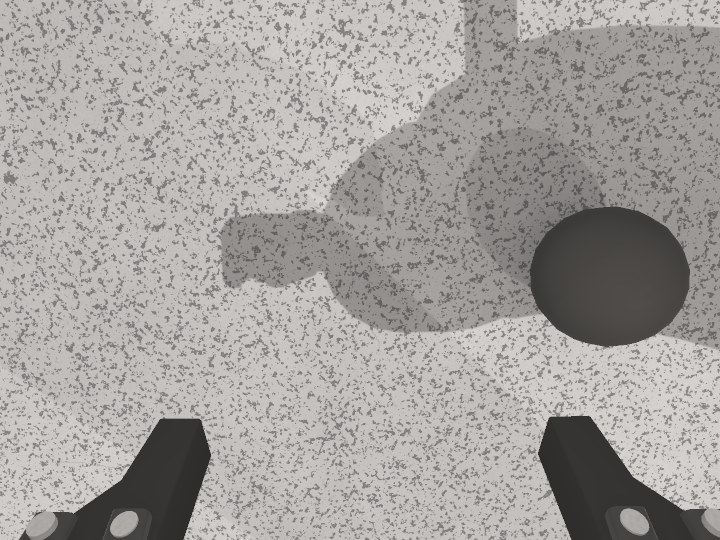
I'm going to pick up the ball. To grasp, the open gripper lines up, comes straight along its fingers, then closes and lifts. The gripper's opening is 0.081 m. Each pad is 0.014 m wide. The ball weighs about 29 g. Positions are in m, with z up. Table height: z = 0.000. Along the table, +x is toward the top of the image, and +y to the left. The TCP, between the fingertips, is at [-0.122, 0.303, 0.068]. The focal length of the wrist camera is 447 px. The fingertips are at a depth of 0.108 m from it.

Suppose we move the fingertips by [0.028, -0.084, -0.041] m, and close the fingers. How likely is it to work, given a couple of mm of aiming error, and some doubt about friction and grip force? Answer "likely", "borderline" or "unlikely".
likely

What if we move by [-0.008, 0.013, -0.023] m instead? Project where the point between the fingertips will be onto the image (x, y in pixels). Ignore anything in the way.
[327, 418]

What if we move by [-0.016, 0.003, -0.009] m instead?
[361, 472]

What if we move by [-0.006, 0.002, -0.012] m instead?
[364, 431]
